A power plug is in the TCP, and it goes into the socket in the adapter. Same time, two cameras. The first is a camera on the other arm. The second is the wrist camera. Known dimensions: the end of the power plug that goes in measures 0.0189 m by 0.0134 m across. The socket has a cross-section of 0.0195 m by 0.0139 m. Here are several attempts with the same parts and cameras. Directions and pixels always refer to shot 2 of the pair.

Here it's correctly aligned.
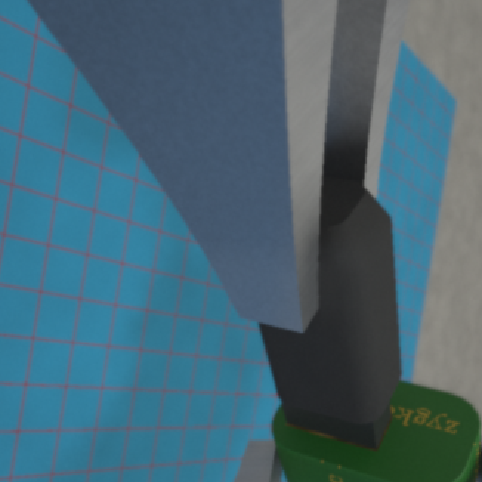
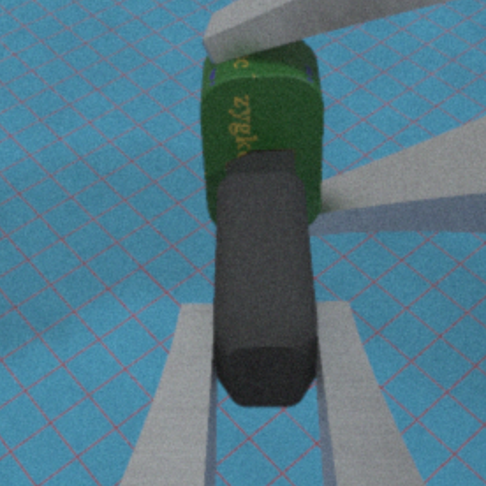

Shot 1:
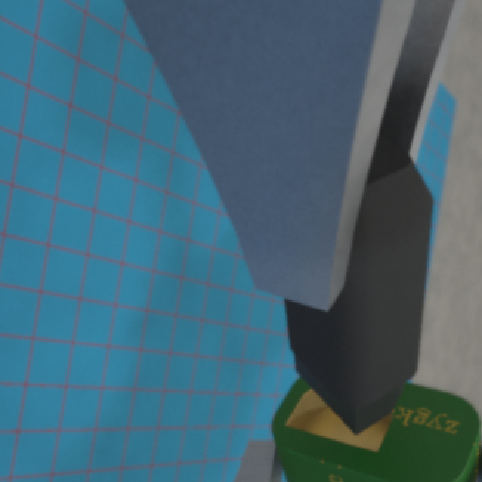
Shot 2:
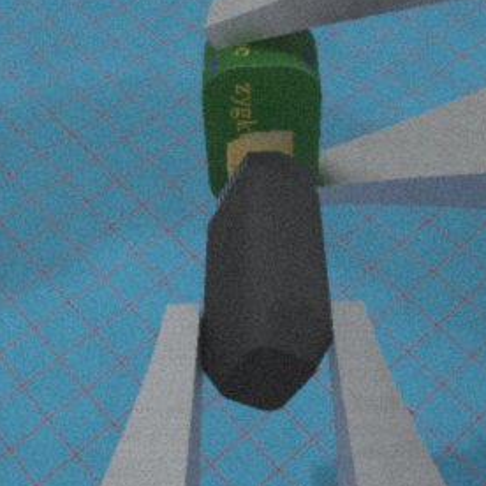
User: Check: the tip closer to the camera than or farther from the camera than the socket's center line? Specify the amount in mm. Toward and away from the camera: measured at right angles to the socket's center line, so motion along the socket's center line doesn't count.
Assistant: 2.9 mm closer

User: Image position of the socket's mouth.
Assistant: (260, 166)

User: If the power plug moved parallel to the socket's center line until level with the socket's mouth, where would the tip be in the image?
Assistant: (260, 156)

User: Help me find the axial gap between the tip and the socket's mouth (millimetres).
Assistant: 8.8

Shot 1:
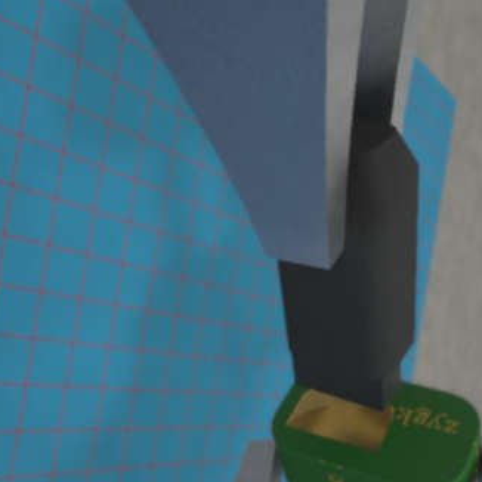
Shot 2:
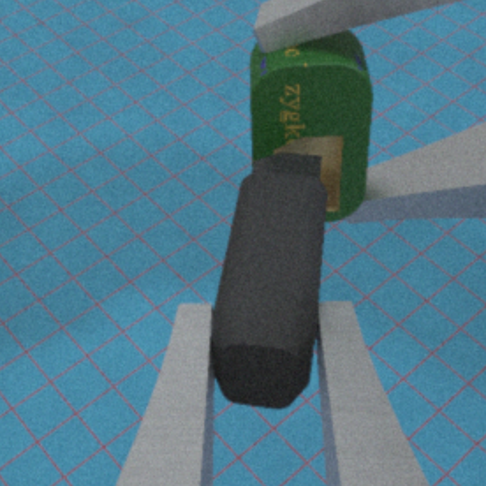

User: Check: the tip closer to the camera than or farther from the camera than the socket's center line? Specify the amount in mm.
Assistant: 0.9 mm closer

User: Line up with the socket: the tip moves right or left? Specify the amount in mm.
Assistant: 4.7 mm right

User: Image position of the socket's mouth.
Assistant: (307, 175)

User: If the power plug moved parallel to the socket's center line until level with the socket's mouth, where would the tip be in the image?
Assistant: (284, 174)

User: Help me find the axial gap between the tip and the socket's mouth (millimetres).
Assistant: 5.1
